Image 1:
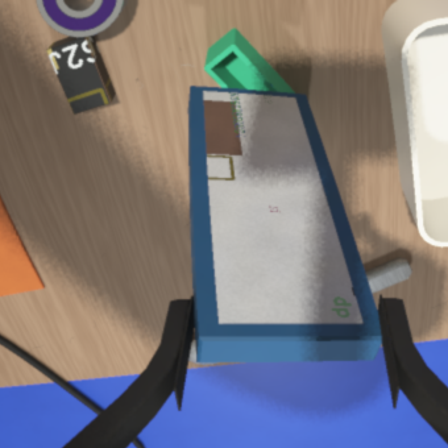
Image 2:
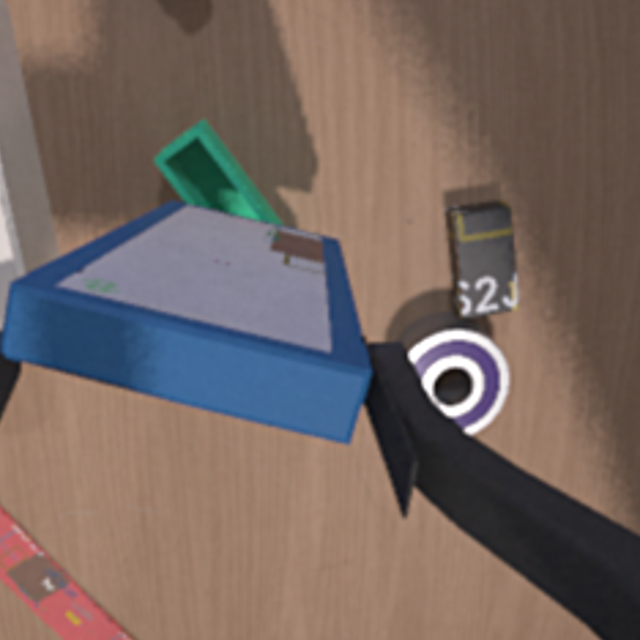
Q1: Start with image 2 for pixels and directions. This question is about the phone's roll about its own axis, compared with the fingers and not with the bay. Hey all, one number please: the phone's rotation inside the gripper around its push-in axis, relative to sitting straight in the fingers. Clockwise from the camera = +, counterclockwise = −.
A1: 10°
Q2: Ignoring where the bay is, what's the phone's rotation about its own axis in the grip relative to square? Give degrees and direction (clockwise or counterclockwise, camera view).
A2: 10° clockwise
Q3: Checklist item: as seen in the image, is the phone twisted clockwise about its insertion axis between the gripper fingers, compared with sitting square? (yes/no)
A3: Yes
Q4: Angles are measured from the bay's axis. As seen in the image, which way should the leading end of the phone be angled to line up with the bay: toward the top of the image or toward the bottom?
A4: top
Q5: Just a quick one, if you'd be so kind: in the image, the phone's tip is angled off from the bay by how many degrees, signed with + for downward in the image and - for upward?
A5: +6°
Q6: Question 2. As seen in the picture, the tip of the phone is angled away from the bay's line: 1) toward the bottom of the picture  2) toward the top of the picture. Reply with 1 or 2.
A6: 1
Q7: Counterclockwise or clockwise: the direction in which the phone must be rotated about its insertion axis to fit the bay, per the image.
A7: clockwise
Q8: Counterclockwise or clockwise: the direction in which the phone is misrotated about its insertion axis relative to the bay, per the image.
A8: counterclockwise
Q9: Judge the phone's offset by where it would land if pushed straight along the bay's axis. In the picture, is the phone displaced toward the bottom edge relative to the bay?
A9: Yes
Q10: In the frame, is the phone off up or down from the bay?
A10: down
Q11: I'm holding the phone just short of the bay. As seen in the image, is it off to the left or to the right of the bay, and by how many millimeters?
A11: To the right, 5 mm
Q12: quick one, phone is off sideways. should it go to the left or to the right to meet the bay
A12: to the left
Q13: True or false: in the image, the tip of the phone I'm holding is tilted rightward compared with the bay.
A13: True
